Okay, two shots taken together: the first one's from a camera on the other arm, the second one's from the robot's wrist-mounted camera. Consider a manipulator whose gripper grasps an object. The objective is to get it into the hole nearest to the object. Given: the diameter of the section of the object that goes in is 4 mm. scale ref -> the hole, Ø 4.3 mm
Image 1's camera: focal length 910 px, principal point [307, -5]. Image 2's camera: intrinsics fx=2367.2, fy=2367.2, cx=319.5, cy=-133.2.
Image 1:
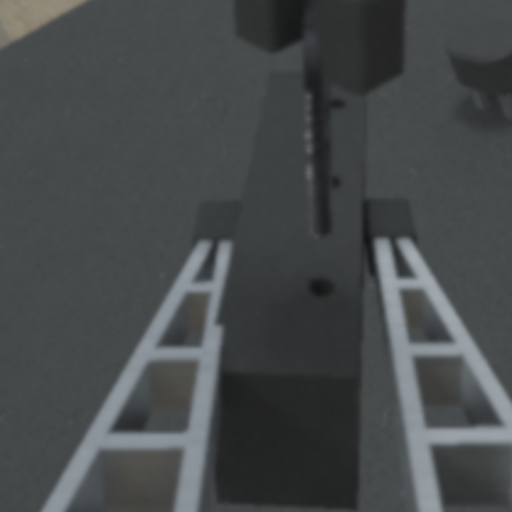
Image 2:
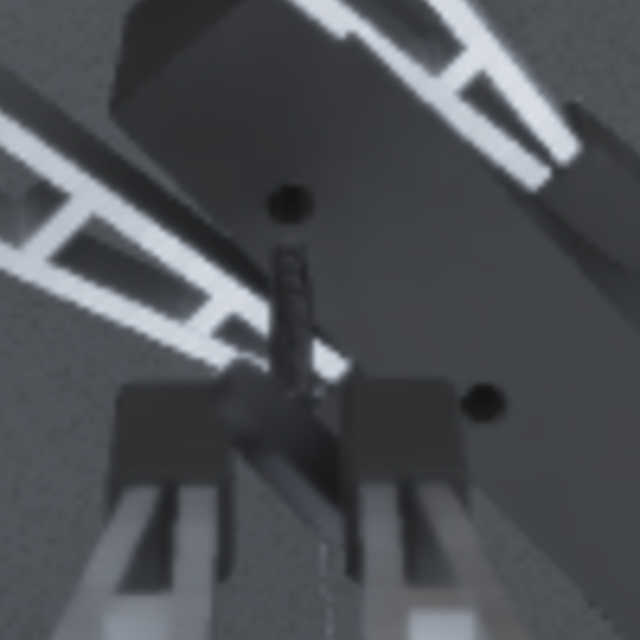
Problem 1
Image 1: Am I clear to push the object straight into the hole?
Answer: Yes. It's lined up and straight, so push it straight in.
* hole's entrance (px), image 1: [321, 285]
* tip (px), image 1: [320, 230]
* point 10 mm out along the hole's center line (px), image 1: [320, 238]
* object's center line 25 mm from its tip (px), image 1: [317, 96]
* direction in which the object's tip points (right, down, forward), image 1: [0.02, 0.91, 0.42]
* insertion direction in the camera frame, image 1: [0.02, 0.91, 0.42]
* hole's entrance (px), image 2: [289, 206]
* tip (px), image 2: [289, 258]
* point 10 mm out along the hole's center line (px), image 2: [289, 251]
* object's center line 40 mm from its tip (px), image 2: [292, 488]
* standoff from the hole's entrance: 11.5 mm
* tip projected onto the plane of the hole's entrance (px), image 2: [289, 206]
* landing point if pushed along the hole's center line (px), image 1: [321, 285]

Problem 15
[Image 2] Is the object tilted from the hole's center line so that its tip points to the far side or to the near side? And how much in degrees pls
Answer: 0.0°
